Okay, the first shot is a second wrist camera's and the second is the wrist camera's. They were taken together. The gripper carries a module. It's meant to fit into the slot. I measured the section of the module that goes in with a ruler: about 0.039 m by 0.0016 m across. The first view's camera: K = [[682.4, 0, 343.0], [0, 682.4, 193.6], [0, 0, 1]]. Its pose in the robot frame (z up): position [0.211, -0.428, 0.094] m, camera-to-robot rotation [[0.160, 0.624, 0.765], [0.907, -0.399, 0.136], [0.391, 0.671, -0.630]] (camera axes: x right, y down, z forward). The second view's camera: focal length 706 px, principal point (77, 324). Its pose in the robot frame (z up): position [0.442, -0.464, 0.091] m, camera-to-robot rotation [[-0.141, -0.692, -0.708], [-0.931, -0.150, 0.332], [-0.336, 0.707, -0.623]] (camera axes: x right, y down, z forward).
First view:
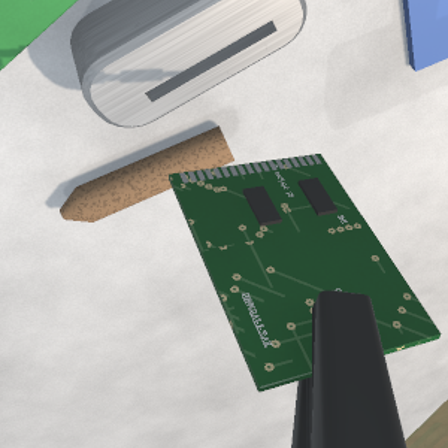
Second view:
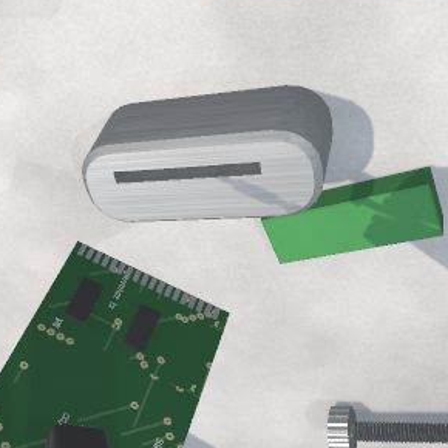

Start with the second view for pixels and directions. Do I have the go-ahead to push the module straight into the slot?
Not yet. Tilt the module's back end 2 deg to the right, pivoting on its leading end. Turn it 33 deg anticlockwise, as seen from its back end. Shift the module 3 mm to the left and 2 mm further from the camera. Then slide it straight in.
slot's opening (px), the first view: (211, 61)
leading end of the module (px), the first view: (248, 165)
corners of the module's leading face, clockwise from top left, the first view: (168, 173), (319, 153), (318, 157), (168, 178)
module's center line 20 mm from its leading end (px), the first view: (278, 220)
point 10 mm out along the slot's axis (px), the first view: (221, 81)
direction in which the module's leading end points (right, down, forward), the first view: [-0.43, -0.65, 0.63]
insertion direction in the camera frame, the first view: [-0.39, -0.67, 0.63]
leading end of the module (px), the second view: (152, 278)
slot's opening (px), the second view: (184, 173)
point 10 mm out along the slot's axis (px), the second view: (175, 194)
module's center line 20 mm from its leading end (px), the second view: (123, 340)
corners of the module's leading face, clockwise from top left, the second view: (78, 240), (229, 312), (227, 316), (76, 244)
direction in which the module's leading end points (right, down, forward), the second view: [0.38, -0.71, 0.60]
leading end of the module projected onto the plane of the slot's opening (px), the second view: (195, 172)
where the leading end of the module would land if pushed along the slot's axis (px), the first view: (202, 67)

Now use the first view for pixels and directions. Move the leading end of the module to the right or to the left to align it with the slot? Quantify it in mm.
3 mm right

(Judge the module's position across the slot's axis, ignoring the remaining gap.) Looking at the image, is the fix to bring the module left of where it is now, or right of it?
The fix is to bring it right.
